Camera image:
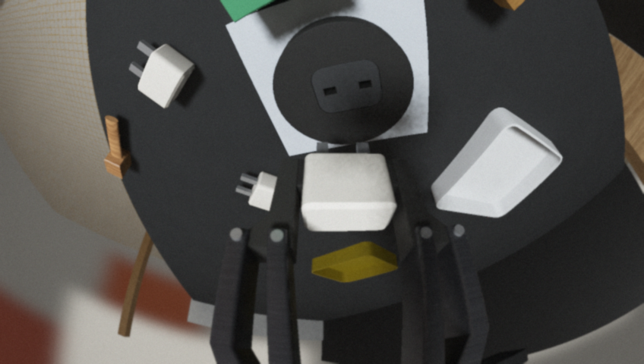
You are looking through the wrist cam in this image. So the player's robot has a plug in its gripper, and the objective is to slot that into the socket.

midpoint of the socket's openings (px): (347, 87)
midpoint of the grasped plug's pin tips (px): (342, 144)
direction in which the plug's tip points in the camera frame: [0.00, -0.77, 0.64]
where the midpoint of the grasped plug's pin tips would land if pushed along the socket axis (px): (339, 113)
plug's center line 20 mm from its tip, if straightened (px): (343, 170)
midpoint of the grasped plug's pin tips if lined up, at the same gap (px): (352, 116)
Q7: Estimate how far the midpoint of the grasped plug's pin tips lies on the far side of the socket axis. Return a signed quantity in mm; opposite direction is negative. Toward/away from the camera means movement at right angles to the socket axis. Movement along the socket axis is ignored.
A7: 18.0
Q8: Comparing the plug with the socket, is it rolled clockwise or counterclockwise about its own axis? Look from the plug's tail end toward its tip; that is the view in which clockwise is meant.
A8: clockwise
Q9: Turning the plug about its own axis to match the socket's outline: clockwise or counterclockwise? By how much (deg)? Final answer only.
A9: 15 degrees counterclockwise
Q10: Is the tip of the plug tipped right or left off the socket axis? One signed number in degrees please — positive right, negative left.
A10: -1
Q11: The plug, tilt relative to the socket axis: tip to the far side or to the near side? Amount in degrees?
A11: 0 degrees
